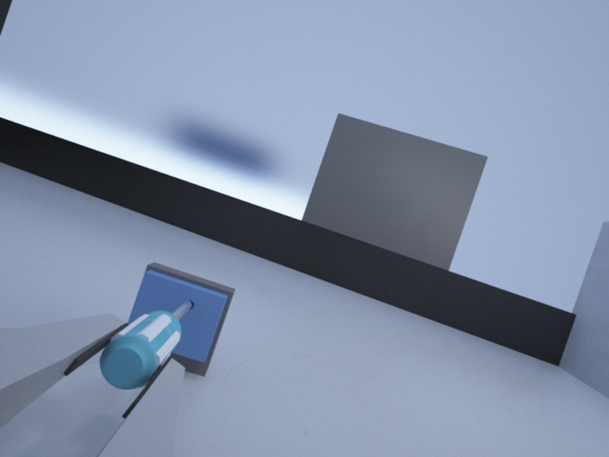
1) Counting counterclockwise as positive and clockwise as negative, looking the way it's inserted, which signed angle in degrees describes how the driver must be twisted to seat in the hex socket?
19°
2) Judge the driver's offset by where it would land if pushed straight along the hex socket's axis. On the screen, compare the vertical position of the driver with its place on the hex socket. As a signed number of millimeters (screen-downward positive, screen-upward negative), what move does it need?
+0.9 mm
